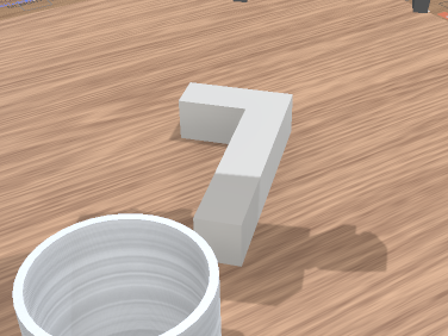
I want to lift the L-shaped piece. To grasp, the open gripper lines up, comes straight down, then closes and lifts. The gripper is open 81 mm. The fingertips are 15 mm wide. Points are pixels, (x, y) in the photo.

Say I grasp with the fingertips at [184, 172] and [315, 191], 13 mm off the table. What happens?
It's held firmly, and lifts cleanly.
